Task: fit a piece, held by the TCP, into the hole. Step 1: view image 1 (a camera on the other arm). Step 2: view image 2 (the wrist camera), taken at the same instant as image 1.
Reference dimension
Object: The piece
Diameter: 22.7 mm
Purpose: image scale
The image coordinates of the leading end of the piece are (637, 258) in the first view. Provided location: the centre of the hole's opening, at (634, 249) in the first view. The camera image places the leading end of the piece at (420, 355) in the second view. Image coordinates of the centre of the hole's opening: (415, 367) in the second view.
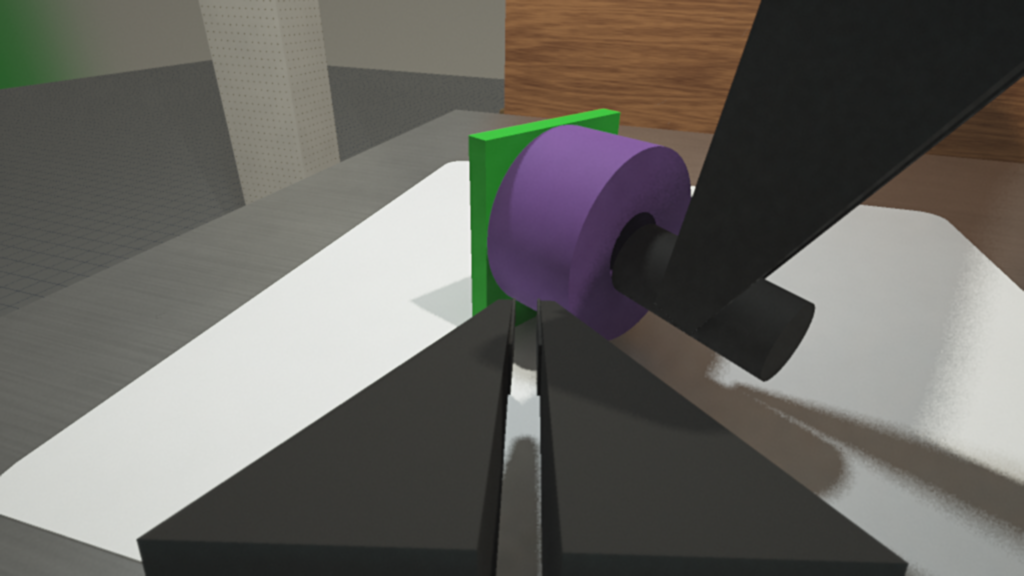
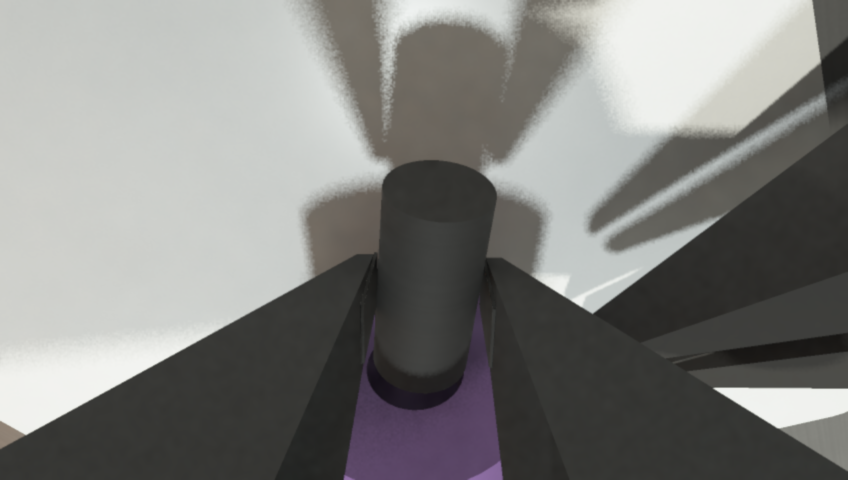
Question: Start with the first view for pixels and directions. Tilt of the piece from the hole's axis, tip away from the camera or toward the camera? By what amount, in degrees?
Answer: away, 0.8°

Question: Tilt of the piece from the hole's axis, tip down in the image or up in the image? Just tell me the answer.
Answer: up

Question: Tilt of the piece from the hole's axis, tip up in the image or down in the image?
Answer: up
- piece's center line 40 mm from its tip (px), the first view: (759, 326)
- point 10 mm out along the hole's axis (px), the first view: (662, 260)
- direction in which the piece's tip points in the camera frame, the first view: [-0.65, -0.46, 0.61]
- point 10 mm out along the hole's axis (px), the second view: (415, 341)
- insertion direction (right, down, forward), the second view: [-0.01, 0.74, 0.67]
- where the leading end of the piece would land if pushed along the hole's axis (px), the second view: (420, 361)
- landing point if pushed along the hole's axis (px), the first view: (631, 256)

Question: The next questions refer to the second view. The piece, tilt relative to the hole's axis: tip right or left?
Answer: left
